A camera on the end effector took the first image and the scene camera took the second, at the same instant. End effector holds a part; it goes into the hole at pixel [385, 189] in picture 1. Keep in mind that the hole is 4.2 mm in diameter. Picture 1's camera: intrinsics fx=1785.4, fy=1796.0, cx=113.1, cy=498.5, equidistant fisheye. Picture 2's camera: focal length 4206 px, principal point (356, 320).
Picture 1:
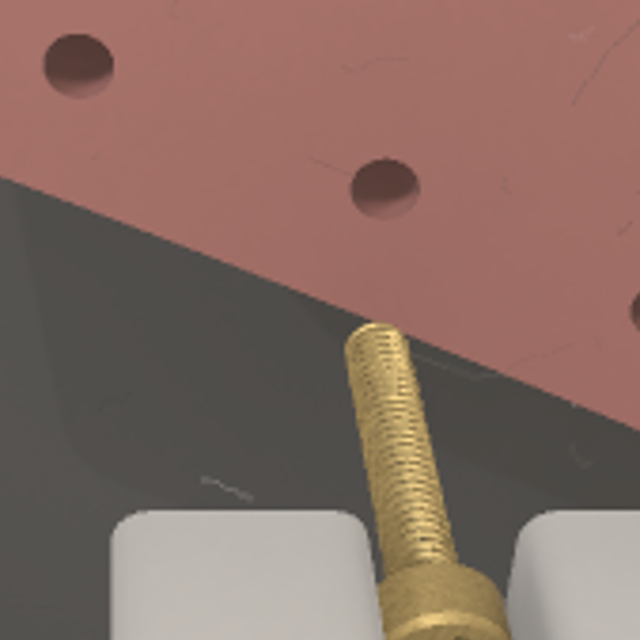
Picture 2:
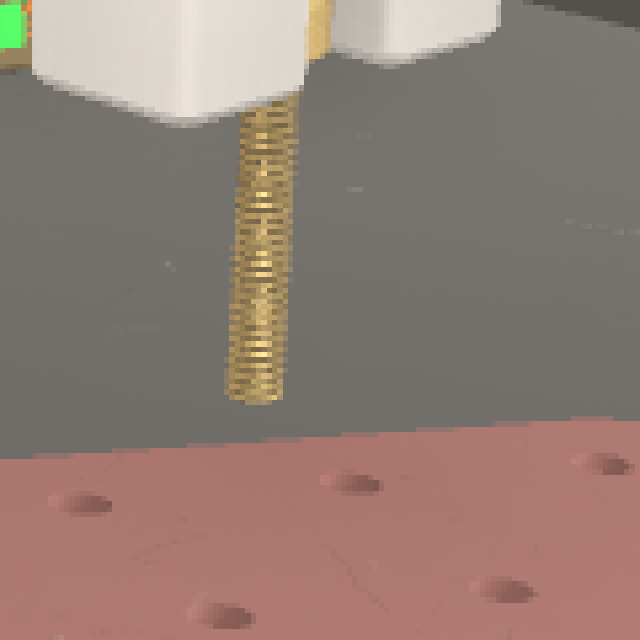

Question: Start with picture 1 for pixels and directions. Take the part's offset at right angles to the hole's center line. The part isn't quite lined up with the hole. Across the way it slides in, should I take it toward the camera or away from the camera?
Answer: toward
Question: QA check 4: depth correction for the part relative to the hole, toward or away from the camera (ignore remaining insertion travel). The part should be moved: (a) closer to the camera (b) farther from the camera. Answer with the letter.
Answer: a
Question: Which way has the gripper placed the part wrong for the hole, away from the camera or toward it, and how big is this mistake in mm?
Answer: Away from the camera, 8.9 mm.
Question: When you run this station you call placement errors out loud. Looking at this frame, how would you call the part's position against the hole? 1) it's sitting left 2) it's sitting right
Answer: 1
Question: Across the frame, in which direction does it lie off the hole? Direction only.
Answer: left
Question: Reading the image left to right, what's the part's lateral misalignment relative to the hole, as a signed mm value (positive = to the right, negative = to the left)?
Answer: -1.4 mm
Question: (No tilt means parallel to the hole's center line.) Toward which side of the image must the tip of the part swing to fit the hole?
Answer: Right
